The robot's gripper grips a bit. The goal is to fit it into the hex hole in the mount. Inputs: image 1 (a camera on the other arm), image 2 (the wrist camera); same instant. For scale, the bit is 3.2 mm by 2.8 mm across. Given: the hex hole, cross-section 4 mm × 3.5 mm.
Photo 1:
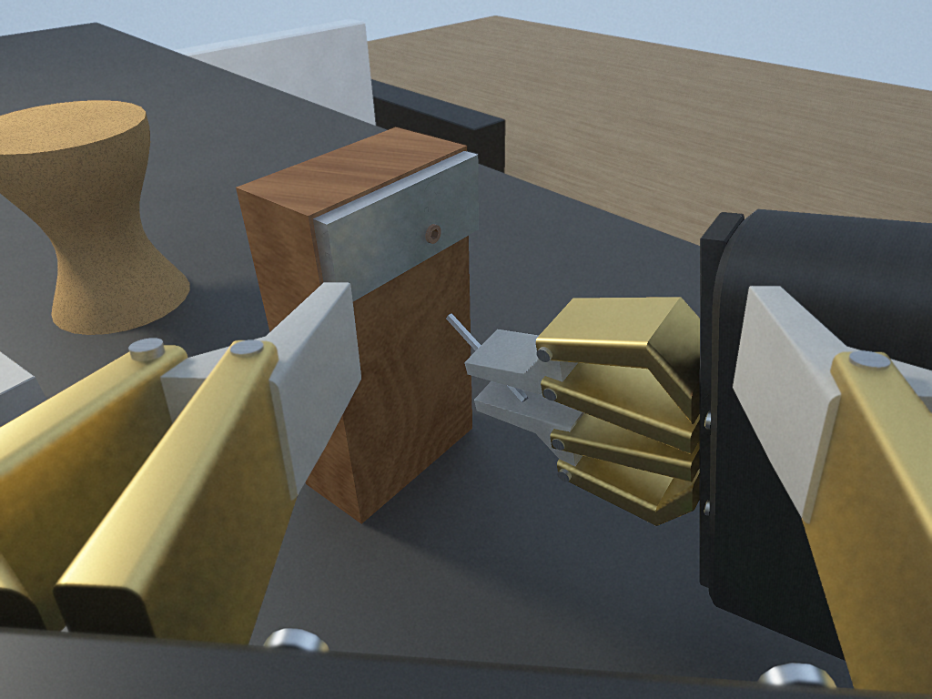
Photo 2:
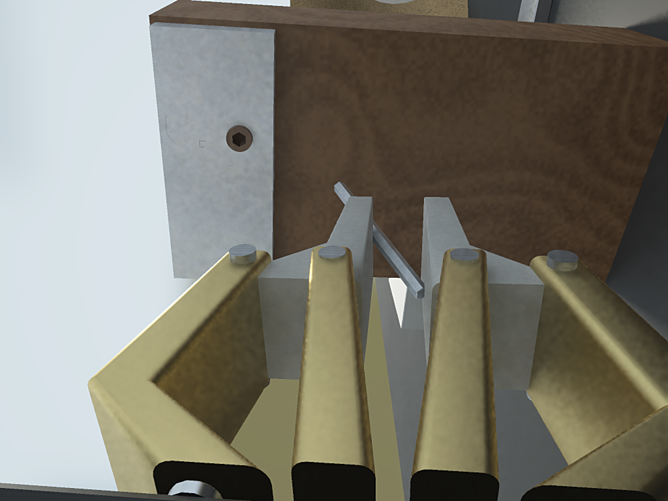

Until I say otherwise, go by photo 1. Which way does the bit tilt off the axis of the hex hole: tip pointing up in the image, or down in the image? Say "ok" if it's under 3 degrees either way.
up

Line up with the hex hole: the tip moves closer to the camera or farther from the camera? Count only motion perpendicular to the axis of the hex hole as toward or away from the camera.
closer

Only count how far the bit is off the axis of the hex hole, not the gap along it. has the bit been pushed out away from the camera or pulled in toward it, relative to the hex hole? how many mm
pushed out away from the camera, 10.6 mm

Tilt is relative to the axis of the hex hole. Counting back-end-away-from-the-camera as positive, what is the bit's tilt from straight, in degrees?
7 degrees

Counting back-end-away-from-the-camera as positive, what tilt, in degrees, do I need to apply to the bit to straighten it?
-7 degrees

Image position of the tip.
(449, 316)

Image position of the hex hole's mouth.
(434, 234)

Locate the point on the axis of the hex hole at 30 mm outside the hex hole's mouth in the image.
(502, 258)

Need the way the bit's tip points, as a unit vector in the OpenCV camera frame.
[-0.63, -0.70, 0.35]

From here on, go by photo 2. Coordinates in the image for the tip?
(338, 186)

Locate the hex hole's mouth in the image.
(239, 139)

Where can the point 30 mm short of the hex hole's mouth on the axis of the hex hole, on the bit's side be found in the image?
(223, 184)

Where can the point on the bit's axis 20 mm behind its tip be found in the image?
(373, 231)

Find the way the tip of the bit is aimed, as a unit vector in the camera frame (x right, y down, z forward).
[-0.39, -0.60, 0.70]

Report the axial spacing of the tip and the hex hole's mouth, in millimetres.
11.6

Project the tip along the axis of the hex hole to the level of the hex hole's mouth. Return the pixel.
(337, 169)

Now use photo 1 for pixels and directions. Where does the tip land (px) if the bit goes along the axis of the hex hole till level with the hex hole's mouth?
(425, 305)

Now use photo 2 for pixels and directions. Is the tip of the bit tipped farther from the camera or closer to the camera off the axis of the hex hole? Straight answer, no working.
closer

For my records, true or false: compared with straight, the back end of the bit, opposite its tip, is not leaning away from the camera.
False
